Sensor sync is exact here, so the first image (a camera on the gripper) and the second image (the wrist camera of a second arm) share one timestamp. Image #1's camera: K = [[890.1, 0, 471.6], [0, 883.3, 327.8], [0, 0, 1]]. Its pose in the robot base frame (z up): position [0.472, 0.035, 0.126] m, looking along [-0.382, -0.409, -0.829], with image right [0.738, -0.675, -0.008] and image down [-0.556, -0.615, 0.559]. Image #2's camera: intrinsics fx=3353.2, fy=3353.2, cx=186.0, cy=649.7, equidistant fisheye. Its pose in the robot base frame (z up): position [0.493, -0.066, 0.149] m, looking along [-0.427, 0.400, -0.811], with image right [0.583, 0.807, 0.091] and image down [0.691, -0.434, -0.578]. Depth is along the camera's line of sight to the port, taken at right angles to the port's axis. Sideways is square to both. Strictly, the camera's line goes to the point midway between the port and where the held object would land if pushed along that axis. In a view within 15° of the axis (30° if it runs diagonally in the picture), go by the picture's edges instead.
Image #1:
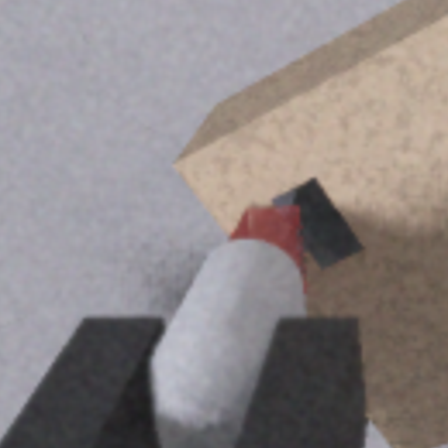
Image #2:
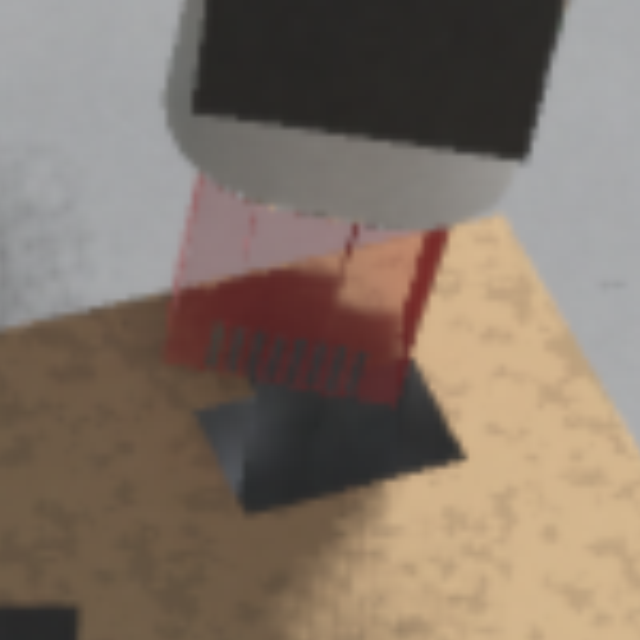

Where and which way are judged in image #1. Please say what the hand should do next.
Swing the grasped plug's tail end 4 degrees away from the viewer, pivoting on its tip. Turn it 27 degrees anticlockwise, as seen from its tail end. Move the grasped plug 3.9 mm to the right and 4.8 mm toward the viewer. Then slide it straight in.
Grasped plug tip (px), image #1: [278, 246]
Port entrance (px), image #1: [318, 224]
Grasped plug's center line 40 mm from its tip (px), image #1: [204, 431]
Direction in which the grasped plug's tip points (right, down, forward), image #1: [-0.02, -0.51, 0.86]
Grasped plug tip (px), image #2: [283, 336]
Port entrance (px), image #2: [331, 435]
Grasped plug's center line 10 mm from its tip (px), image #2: [319, 204]
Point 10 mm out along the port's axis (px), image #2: [357, 300]
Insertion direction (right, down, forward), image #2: [-0.09, 0.58, 0.81]
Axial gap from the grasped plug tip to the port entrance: 0.6 mm
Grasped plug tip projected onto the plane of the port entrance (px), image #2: [282, 343]
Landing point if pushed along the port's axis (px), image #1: [279, 244]
